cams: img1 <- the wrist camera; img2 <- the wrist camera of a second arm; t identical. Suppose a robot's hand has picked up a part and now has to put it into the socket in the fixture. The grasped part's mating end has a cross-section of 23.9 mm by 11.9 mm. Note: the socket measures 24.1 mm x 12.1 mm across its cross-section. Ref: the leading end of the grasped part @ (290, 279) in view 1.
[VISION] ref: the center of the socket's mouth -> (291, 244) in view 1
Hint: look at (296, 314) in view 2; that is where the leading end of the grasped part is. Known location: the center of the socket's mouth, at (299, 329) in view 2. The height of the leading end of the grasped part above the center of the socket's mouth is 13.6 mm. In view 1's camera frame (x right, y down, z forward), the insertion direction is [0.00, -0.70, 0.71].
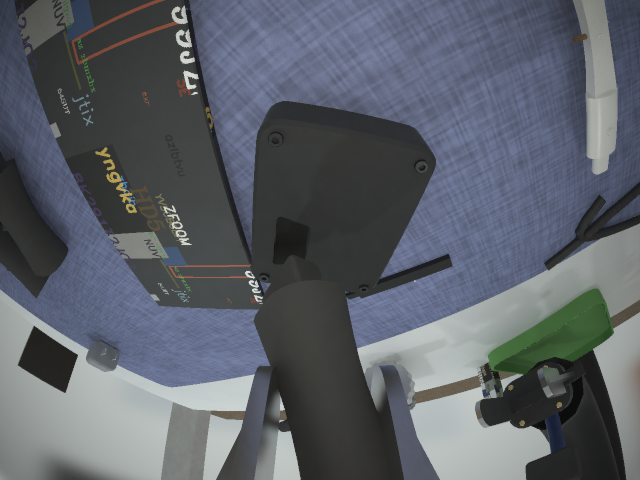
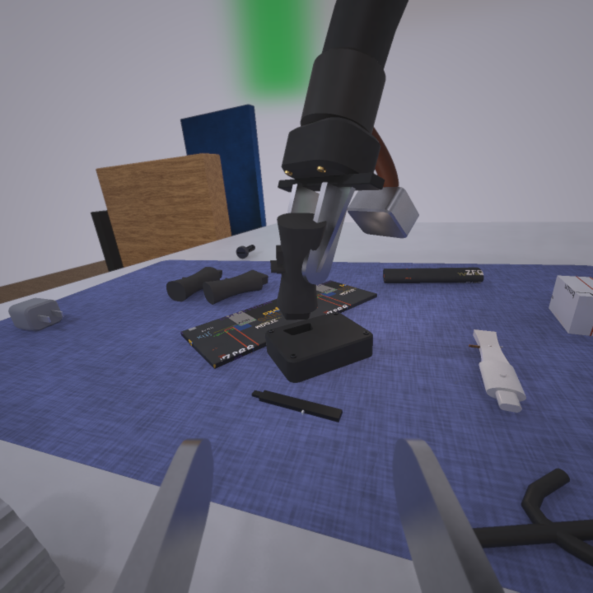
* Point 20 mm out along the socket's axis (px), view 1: (287, 291)
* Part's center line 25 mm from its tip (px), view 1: (310, 349)
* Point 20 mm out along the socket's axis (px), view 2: (298, 306)
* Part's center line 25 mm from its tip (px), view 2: (297, 288)
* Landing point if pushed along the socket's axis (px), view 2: (297, 330)
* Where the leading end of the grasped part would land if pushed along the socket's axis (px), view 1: (293, 248)
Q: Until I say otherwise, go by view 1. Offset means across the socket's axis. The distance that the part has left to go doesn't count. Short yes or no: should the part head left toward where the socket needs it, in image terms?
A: Yes
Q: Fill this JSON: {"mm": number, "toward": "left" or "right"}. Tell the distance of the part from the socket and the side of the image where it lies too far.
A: {"mm": 0.8, "toward": "right"}
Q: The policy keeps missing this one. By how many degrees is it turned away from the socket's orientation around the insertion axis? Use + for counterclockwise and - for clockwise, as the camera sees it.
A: -19°
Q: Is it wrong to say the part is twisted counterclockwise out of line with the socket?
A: Yes
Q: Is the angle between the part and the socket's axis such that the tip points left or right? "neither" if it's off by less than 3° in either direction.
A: Left
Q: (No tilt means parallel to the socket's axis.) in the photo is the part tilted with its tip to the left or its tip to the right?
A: left
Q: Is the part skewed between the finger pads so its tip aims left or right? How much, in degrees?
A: 16° left
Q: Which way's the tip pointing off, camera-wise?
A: Toward the camera.
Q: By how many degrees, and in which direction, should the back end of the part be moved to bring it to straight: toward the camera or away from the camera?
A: 2°, toward the camera
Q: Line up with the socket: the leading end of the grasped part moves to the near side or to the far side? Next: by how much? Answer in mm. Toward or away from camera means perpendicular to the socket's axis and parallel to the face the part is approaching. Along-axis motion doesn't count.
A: 2.2 mm to the near side
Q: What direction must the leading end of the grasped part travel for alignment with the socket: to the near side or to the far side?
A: Near side
